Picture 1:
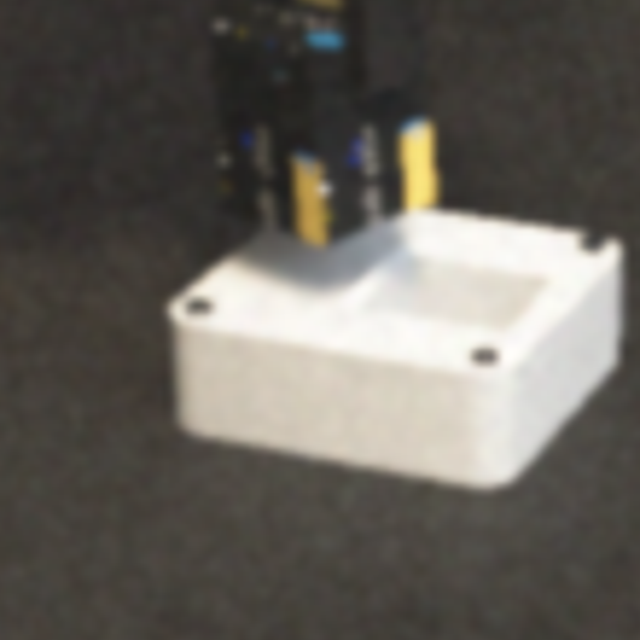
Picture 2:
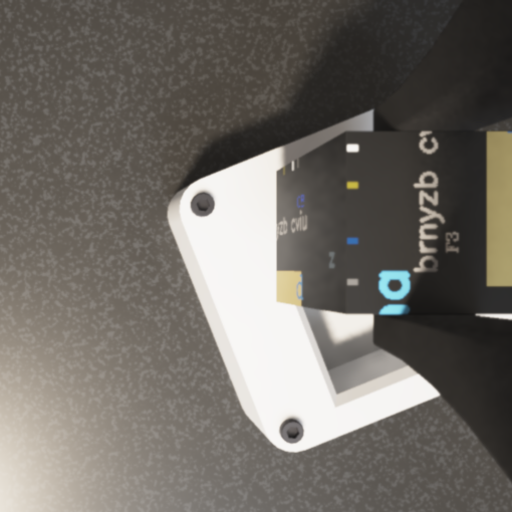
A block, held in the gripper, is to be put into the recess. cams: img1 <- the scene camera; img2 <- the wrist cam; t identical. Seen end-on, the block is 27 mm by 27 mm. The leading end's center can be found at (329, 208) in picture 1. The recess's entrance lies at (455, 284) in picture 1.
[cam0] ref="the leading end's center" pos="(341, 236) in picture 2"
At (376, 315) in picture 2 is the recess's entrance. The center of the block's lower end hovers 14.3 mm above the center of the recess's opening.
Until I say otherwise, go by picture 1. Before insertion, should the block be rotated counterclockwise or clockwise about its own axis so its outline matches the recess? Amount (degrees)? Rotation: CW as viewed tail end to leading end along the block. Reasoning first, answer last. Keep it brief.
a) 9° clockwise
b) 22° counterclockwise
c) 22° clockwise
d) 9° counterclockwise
Across its leading end, its midline runs from (274, 230) to (382, 186)
Matched to the recess, that would run from (297, 235) to (360, 182)
So it's rolled about 22° clockwise
Answer: b
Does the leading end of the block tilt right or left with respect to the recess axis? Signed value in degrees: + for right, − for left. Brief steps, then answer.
Leading end at (329, 208)
30 mm back along its center line: (317, 52)
If it were straight, that would be at (325, 53)
The difference has a component of 7.9 px left
At about 5.58 px/mm, that's 7.9 / 5.58 = 1.4 mm
Its tail end leans asin(1.4 / 30) = 3° that way, so its leading end points right
Answer: 3
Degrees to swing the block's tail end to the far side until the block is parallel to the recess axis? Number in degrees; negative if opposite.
-1
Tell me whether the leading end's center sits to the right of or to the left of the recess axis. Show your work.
Leading end at (329, 208), recess at (455, 284)
Gap along the axis ≈ 14.3 mm
Pushed straight in, it lands at (331, 280)
Its miss has a component of 123.6 px left
Scale that way ≈ 5.42 px/mm
Offset = 123.6 / 5.42 = 22.8 mm
Answer: left
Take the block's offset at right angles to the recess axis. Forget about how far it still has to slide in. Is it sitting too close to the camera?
No
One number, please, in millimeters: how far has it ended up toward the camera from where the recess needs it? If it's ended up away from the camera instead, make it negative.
-3.2 mm
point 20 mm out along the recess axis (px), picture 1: (454, 183)
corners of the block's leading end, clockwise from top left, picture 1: (225, 214), (333, 171), (433, 202), (325, 247)
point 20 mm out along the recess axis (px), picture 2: (423, 327)
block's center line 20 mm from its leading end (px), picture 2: (387, 230)
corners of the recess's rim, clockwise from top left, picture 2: (294, 280), (412, 233), (456, 349), (340, 396)
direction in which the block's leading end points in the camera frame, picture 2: [0.00, 0.00, 1.00]
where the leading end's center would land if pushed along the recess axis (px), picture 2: (316, 237)
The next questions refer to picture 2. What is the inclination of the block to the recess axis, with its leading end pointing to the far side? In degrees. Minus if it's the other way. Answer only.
1
